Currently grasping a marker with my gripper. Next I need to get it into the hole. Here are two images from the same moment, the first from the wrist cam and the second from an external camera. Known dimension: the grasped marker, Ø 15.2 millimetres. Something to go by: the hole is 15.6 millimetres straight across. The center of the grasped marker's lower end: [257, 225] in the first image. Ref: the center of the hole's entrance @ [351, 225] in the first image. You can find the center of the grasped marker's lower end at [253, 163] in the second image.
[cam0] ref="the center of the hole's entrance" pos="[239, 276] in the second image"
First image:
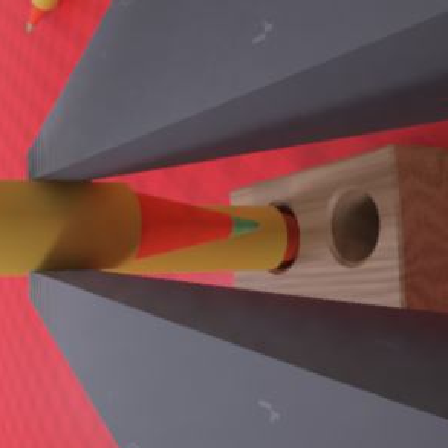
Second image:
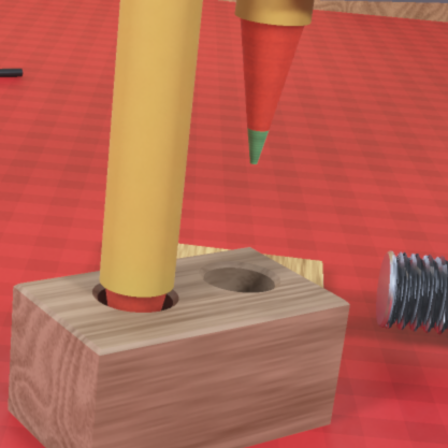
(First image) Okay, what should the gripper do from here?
It's lined up and straight, so guide it straight in.
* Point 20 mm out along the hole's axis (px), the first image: [279, 225]
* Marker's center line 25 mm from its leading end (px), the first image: [146, 225]
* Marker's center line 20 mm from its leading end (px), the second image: [266, 67]
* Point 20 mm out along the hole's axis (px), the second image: [250, 188]
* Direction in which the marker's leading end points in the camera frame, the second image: [-0.10, 0.92, 0.38]
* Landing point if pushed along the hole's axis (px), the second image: [239, 276]
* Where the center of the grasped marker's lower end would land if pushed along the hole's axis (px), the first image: [351, 225]
